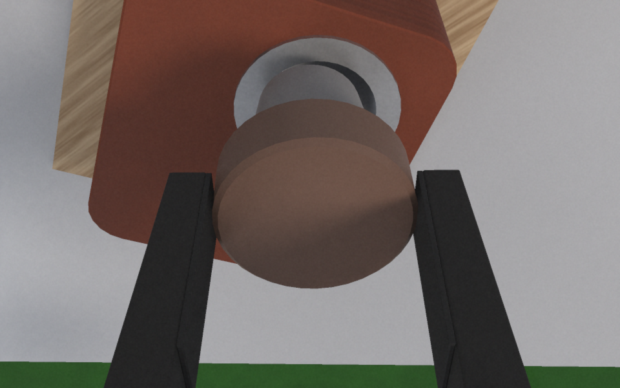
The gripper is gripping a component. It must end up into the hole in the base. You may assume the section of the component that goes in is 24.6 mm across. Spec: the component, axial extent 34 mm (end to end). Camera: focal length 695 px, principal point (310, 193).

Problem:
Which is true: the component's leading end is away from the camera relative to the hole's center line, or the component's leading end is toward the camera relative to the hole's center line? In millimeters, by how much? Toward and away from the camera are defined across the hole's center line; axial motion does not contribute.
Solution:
Toward, 5 mm

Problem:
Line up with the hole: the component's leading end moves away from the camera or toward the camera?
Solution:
Away

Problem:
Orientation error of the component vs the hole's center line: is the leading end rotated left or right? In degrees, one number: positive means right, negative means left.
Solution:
-1

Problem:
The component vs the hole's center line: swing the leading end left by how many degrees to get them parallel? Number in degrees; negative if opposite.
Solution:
-1

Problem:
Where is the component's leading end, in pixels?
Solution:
(309, 109)

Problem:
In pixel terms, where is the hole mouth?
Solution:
(317, 112)

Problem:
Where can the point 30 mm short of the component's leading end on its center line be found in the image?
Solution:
(314, 209)

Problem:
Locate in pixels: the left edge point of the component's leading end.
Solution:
(258, 111)

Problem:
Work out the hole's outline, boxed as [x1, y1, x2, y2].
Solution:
[258, 61, 376, 158]

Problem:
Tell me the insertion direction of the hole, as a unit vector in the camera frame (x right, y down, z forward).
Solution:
[-0.01, -0.66, 0.75]

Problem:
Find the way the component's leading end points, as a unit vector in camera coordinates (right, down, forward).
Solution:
[-0.03, -0.66, 0.75]

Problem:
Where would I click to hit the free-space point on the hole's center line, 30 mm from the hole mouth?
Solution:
(320, 207)

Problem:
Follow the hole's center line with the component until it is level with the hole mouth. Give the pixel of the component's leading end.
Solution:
(309, 93)

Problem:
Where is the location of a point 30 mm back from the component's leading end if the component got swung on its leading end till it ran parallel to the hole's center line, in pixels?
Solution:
(311, 209)
